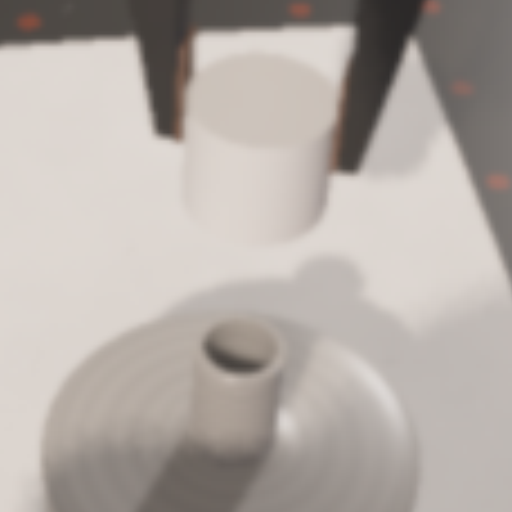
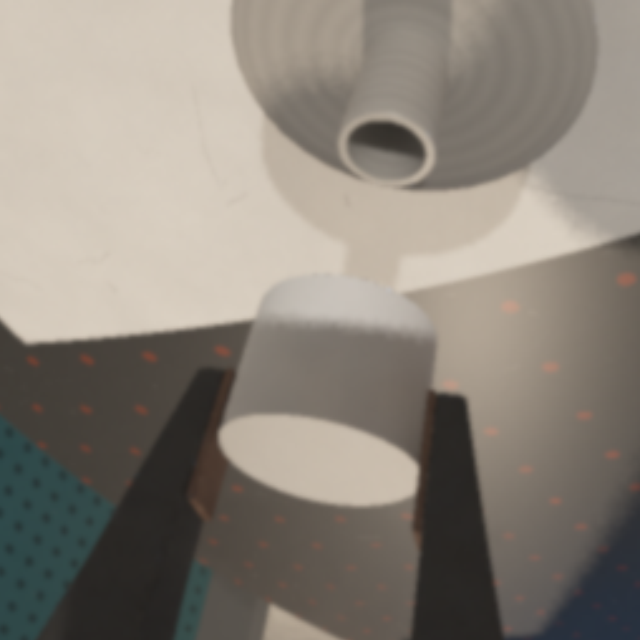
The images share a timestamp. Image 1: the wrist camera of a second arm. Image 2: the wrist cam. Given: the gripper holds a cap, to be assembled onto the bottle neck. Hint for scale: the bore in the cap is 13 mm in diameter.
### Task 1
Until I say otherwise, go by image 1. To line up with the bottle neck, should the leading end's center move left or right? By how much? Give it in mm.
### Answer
Left, 0.1 mm
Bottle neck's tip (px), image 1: (240, 346)
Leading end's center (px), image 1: (254, 197)
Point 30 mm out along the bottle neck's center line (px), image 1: (255, 179)
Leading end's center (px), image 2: (347, 328)
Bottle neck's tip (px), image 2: (386, 151)
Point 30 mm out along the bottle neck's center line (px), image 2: (341, 349)
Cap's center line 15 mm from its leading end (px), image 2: (320, 459)
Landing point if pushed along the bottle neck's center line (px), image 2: (387, 152)
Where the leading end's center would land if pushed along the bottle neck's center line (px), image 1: (241, 347)
